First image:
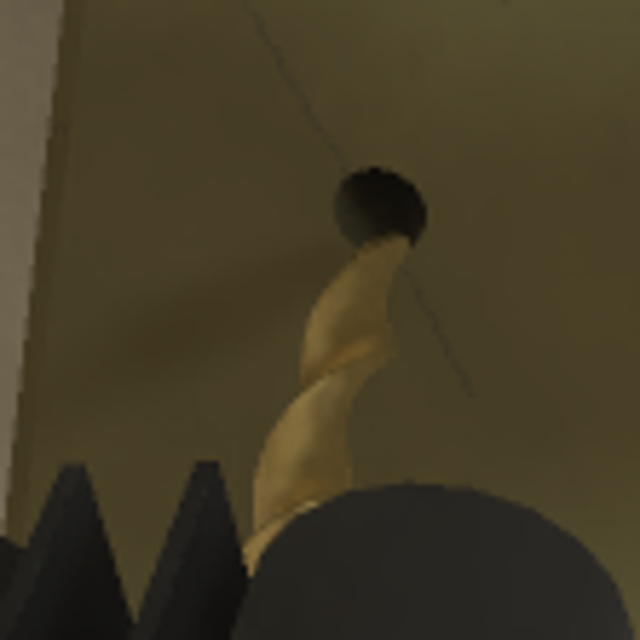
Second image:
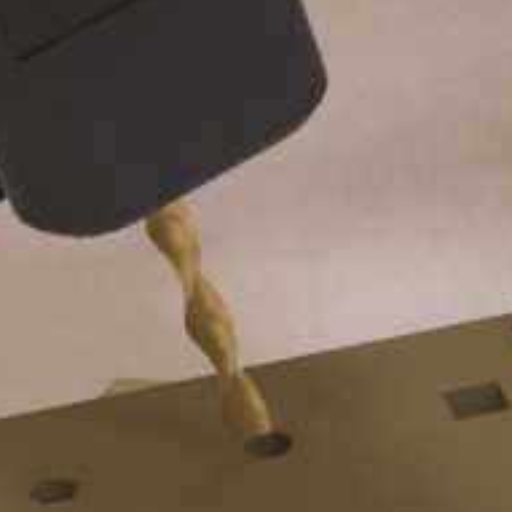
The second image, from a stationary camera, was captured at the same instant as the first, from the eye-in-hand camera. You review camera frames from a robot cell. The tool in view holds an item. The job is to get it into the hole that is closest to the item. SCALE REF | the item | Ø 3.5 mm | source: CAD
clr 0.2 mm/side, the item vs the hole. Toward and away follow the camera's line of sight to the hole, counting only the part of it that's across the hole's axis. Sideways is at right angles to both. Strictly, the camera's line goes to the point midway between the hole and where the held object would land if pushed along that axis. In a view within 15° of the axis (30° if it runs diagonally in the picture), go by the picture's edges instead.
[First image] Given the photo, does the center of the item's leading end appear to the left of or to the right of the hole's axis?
right
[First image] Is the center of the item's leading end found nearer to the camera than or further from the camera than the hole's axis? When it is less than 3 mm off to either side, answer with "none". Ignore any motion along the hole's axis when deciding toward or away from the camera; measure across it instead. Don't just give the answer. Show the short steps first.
The first image: leading end at (377, 259), hole at (379, 212)
The second image: leading end at (250, 430), hole at (268, 445)
Let g be the gap along the axis, d the offset away from the first image's camera, and s the offset to the right in the first image
s ≈ 0.8 mm
In the first image it looks 1.7 mm out along the axis: 0.42 g + 0.91 d - 0.01 s = 1.7
In the second image it looks 1.3 mm out along the axis: 0.86 g + 0.08 d - 0.5 s = 1.3
Solving: g = 1.9 mm, d = 1.0 mm
So: none
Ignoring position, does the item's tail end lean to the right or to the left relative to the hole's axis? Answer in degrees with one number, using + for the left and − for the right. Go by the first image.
-6
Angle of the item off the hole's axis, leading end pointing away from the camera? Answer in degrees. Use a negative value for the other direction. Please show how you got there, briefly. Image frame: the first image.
If it were straight, the item would be seen about 26° from end-on
It's seen about 36° from end-on
Its tail end leans 36 - 26 = 10° further from the camera, so its leading end points nearer to the camera
So: -10
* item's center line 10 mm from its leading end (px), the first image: (329, 403)
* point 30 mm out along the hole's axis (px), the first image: (183, 547)
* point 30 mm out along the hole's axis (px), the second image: (214, 85)
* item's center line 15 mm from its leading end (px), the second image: (187, 271)
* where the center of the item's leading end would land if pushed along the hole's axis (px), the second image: (253, 451)
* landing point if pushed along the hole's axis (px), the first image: (386, 242)
